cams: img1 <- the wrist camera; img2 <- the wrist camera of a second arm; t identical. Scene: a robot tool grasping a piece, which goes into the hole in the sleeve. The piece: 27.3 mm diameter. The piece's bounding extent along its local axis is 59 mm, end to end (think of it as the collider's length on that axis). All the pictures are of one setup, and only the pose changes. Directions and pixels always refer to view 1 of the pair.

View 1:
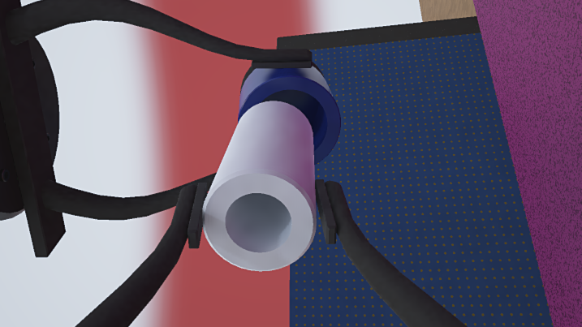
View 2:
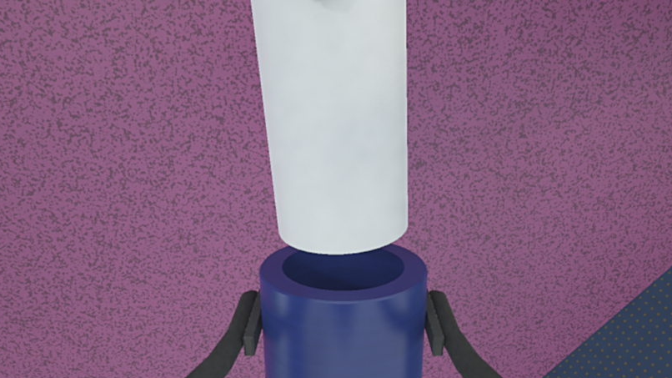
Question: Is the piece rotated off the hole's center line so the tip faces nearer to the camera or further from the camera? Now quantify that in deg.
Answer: further, 4°

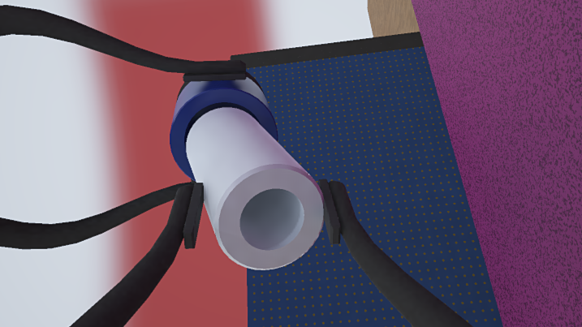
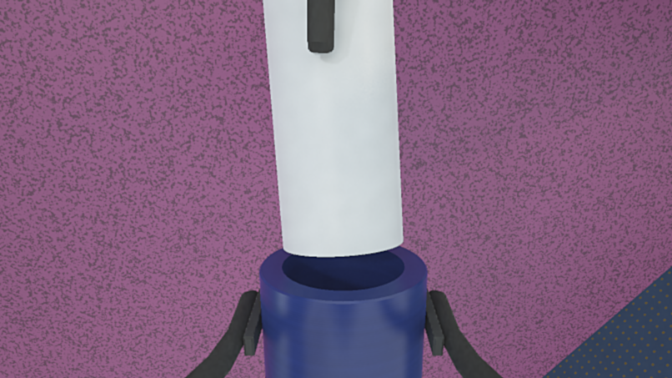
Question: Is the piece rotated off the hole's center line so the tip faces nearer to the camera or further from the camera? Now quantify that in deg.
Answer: further, 3°

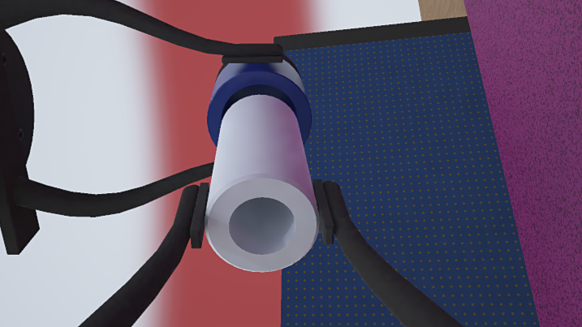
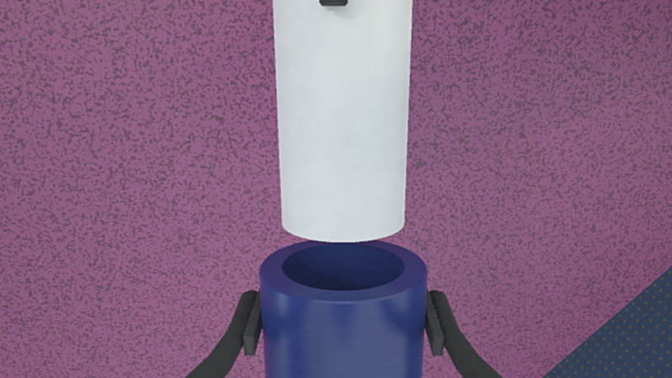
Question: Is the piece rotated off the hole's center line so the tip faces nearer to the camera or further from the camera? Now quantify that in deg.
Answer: 0°

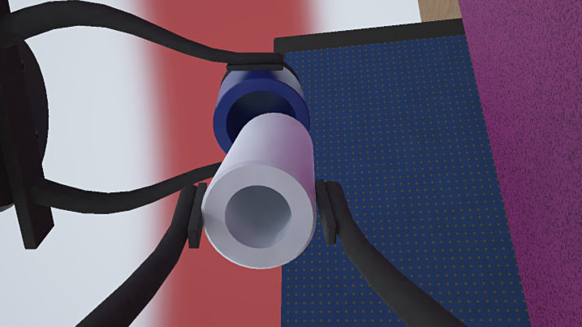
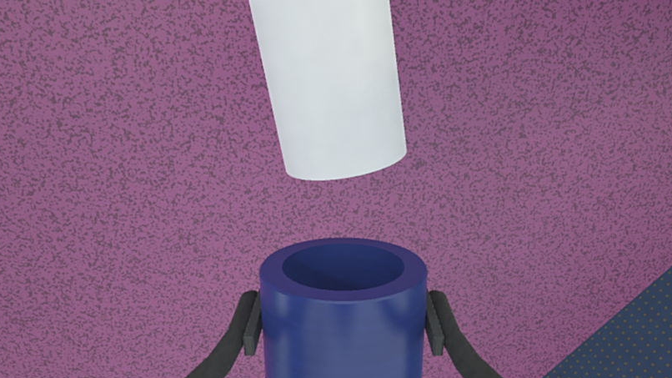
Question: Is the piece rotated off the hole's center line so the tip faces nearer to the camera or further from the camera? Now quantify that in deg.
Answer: further, 9°
